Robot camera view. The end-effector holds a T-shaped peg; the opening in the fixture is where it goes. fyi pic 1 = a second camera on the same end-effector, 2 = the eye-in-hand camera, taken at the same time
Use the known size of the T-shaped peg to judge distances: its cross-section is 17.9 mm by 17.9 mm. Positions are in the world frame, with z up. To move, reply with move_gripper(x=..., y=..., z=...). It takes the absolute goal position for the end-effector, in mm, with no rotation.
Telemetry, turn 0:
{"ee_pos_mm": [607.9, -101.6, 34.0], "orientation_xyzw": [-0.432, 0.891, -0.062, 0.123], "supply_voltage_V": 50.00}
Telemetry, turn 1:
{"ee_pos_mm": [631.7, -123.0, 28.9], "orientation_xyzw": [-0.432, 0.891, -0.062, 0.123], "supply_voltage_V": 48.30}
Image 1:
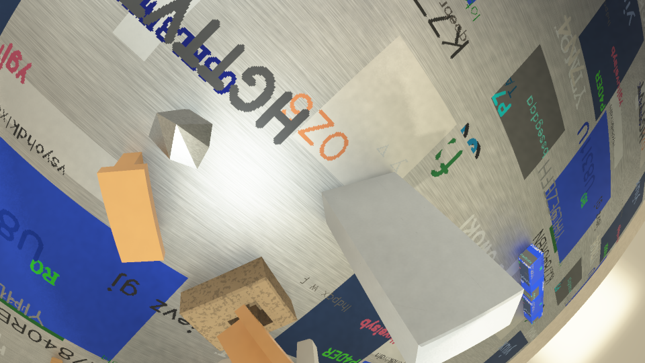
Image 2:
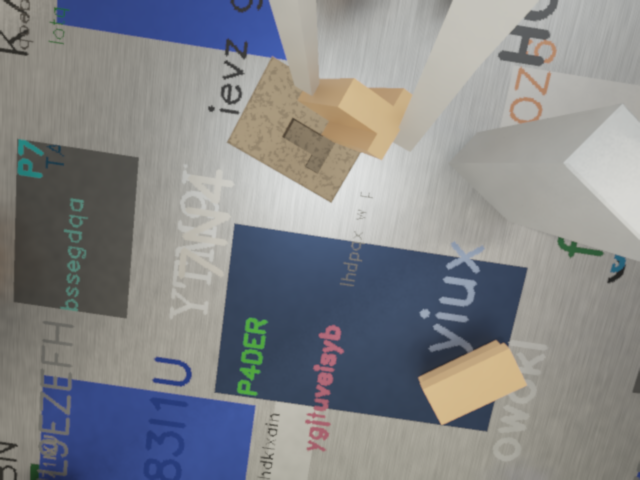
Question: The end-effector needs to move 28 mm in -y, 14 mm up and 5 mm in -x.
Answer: move_gripper(x=626.7, y=-151.0, z=42.9)
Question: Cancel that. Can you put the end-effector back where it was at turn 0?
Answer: move_gripper(x=607.9, y=-101.6, z=34.0)
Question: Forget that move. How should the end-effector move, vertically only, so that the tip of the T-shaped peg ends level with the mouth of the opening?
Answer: move_gripper(x=631.7, y=-123.0, z=14.5)
